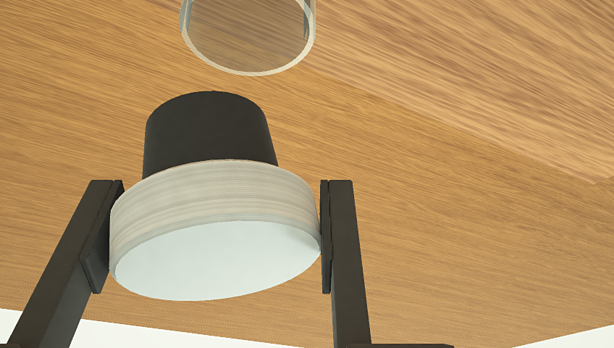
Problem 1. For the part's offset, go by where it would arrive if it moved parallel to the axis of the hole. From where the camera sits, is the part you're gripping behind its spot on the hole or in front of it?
Behind
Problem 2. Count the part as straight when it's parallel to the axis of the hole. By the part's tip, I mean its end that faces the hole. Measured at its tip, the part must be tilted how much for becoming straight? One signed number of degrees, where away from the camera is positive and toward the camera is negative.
-2°
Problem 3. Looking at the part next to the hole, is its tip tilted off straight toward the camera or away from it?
Its tip is tilted off away from the camera.
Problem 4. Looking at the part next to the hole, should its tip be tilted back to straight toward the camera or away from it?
Its tip should be tilted back toward the camera.
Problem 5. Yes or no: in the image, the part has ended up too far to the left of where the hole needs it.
Yes
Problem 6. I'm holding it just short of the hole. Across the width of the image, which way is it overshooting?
To the left.
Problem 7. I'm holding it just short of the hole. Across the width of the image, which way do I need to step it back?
To the right.
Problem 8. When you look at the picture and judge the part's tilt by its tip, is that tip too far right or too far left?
The tip is too far left.
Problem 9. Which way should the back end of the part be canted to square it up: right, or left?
It should be canted left.
